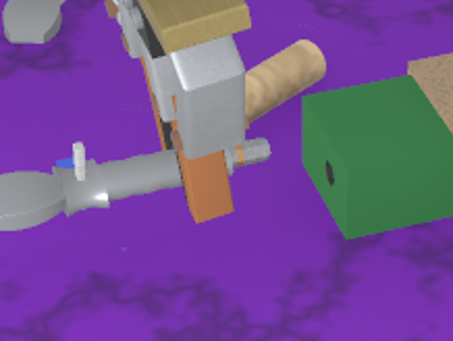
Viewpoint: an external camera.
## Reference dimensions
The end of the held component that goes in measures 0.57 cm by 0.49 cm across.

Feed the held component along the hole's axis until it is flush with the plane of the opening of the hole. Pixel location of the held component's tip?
(329,135)
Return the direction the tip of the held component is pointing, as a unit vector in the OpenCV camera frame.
[0.94, -0.19, 0.27]
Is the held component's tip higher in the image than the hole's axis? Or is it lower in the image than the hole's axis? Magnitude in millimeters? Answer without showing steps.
Higher, 8.9 mm
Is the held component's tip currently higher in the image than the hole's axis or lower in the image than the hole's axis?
Higher
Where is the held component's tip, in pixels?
(267,148)
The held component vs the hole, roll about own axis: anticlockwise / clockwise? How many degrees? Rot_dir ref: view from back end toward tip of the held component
Hard to tell from this view: probably between 16 deg clockwise and 24 deg anticlockwise. I'd look again from closer, or from another side.
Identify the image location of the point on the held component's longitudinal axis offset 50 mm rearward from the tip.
(61,191)
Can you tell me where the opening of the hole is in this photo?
(329,173)
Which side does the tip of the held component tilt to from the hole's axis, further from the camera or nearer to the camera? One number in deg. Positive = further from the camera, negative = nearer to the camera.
0
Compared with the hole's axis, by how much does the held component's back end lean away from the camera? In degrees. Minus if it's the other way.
0
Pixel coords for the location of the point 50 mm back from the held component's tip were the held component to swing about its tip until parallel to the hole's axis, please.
(62,190)
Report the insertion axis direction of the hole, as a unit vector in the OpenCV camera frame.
[0.94, -0.18, 0.28]
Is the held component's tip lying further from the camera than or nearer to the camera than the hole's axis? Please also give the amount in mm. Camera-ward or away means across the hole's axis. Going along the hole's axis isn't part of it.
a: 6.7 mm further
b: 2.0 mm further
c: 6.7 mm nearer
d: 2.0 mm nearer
c
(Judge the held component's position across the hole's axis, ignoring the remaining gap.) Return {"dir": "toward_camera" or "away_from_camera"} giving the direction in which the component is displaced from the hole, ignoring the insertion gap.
{"dir": "toward_camera"}
